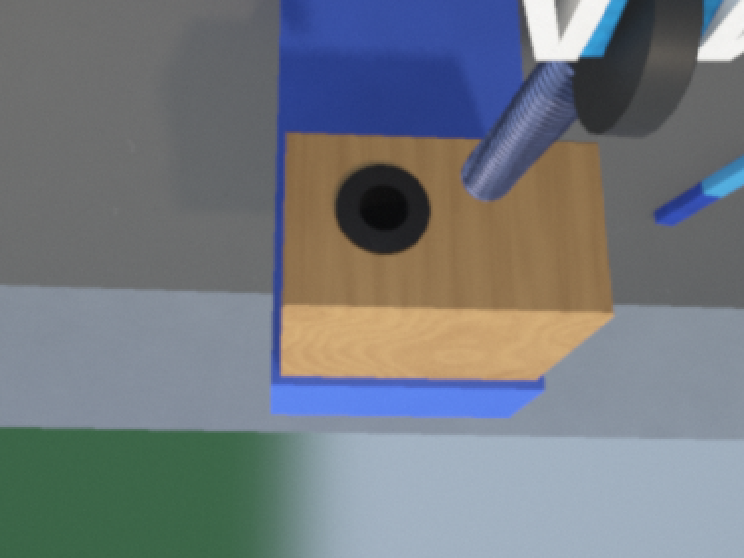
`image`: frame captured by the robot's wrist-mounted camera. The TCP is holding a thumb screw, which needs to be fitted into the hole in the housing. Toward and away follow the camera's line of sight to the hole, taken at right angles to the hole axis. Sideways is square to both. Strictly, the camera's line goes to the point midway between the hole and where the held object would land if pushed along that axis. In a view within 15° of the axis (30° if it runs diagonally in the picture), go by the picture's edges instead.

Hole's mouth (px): (383, 207)
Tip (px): (485, 177)
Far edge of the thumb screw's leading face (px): (493, 155)
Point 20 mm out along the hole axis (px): (404, 132)
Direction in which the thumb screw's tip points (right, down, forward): [-0.14, 0.19, 0.97]
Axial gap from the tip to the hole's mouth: 20.5 mm
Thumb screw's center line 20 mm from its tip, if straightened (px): (537, 75)
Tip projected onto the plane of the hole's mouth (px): (450, 247)

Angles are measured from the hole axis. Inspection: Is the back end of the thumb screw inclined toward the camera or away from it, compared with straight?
The back end is inclined 4° toward the camera.

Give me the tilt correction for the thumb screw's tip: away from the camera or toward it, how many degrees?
Toward the camera, 4°

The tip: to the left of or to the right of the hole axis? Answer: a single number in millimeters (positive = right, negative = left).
+10.4

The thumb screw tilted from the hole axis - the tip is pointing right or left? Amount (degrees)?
6° left

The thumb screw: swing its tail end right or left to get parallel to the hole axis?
Left

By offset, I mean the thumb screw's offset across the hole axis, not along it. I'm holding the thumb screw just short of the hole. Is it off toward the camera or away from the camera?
It's off toward the camera.
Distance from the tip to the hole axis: 10.6 mm
